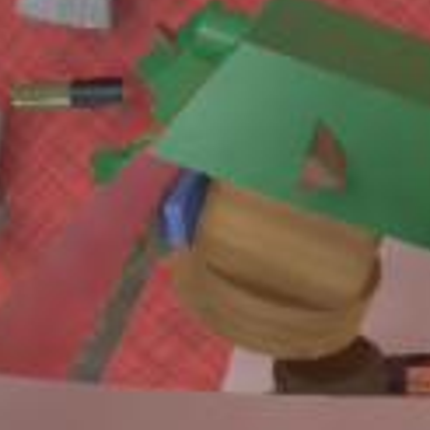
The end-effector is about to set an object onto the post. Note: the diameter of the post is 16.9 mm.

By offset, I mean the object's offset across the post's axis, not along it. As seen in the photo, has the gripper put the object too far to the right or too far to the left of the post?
It has put it too far to the left.
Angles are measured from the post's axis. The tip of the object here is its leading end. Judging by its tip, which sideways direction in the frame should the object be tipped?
Right
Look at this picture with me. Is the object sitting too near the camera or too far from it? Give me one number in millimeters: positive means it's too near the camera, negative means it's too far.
-2.5 mm
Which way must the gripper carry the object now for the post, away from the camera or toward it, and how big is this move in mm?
Toward the camera, 2.5 mm.
